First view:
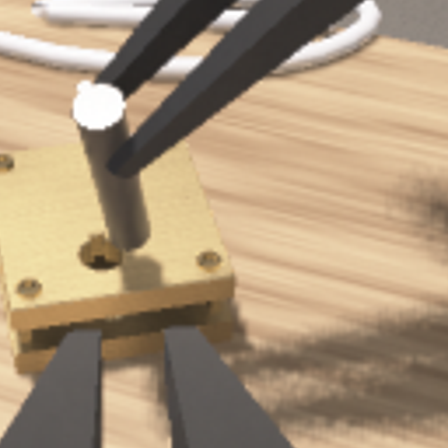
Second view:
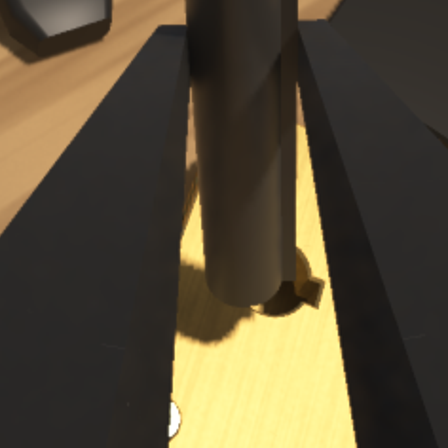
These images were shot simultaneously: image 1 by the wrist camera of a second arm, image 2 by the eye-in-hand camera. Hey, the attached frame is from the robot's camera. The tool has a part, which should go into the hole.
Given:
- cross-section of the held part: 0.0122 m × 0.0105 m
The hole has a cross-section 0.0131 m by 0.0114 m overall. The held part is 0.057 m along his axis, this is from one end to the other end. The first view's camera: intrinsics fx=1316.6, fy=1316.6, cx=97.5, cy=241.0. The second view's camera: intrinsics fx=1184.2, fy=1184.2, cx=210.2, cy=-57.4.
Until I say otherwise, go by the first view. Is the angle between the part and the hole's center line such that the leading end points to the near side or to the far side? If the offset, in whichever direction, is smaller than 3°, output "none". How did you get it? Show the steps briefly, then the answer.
If it were straight, the part would be seen about 47° from end-on
It's seen about 28° from end-on
Its upper end leans 47 - 28 = 19° to the near side, so its leading end points to the far side
Final answer: Far side
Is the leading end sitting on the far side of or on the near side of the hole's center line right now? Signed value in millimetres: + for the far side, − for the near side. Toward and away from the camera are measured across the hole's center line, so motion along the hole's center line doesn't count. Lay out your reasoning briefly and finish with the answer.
The first view: leading end at (129, 231), hole at (102, 253)
The second view: leading end at (243, 273), hole at (271, 275)
Let g be the gap along the axis, d the offset away from the first view's camera, and s the offset to the right in the first view
s ≈ 6.9 mm
In the first view it looks 5.1 mm out along the axis: 0.72 g + 0.7 d - 0.01 s = 5.1
In the second view it looks -3.1 mm across the axis (right is positive): 0.99 d + 0.12 s = -3.1
Solving: g = 11.0 mm, d = -4.0 mm
Final answer: -4.0
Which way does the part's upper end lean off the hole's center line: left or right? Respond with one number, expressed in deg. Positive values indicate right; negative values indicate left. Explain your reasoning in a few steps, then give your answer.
Leading end at (129, 231)
50 mm back along its center line: (102, 123)
If it were straight, that would be at (128, 64)
The difference has a component of 26.8 px left
At about 4.7 px/mm, that's 26.8 / 4.7 = 5.7 mm
Its upper end leans asin(5.7 / 50) = 7° that way, so its leading end points right
Final answer: -7
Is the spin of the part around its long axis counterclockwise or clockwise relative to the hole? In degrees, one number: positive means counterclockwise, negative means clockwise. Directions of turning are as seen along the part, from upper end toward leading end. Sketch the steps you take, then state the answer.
Across its leading end, its midline runs from (111, 242) to (148, 221)
Matched to the hole, that would run from (109, 237) to (150, 226)
So it's rolled about 18° counterclockwise
Final answer: 18
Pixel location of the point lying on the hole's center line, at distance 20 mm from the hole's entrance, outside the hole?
(100, 194)
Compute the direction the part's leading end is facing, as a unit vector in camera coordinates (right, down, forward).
[0.14, 0.44, 0.89]
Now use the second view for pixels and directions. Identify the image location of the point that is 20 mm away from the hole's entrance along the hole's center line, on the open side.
(308, 224)
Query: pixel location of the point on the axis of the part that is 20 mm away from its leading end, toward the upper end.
(240, 179)
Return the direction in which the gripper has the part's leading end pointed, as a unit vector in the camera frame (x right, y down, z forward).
[0.04, 0.77, 0.64]
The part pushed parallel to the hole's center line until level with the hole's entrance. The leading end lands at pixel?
(226, 299)
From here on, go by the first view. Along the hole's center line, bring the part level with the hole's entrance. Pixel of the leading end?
(130, 264)
